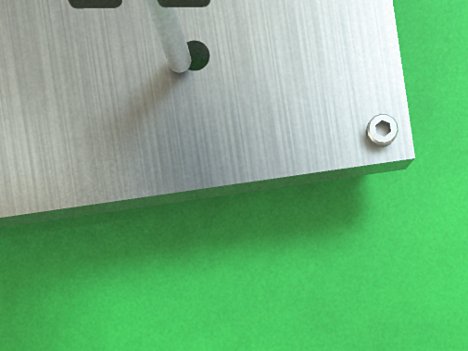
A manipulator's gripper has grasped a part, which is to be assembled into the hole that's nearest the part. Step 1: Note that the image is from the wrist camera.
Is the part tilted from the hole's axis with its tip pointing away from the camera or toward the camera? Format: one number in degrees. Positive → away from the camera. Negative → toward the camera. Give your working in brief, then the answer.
If it were straight, the part would be seen about 29° from end-on
It's seen about 30° from end-on
Its rear end leans 30 - 29 = 1° away from the camera, so its tip points toward the camera
Final answer: -1
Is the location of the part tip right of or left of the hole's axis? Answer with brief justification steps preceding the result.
Tip at (179, 60), hole at (194, 55)
Gap along the axis ≈ 1.1 mm
Pushed straight in, it lands at (180, 64)
Its miss has a component of 15.7 px left
Scale that way ≈ 5.56 px/mm
Offset = 15.7 / 5.56 = 2.8 mm
Final answer: Left
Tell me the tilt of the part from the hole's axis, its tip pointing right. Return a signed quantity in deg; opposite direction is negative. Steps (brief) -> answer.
Tip at (179, 60)
10 mm back along its center line: (168, 26)
If it were straight, that would be at (171, 26)
The difference has a component of 2.8 px left
At about 6.28 px/mm, that's 2.8 / 6.28 = 0.4 mm
Its rear end leans asin(0.4 / 10) = 2° that way, so its tip points right
Final answer: +2
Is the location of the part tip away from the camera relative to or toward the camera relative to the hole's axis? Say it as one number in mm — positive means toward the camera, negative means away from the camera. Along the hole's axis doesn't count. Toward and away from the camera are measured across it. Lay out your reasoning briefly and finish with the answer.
Tip at (179, 60), hole at (194, 55)
Gap along the axis ≈ 1.1 mm
Pushed straight in, it lands at (180, 64)
Its miss has a component of 5.6 px toward the camera
Scale that way ≈ 5.58 px/mm
Offset = 5.6 / 5.58 = 1.0 mm
Final answer: +1.0
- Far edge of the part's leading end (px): (177, 49)
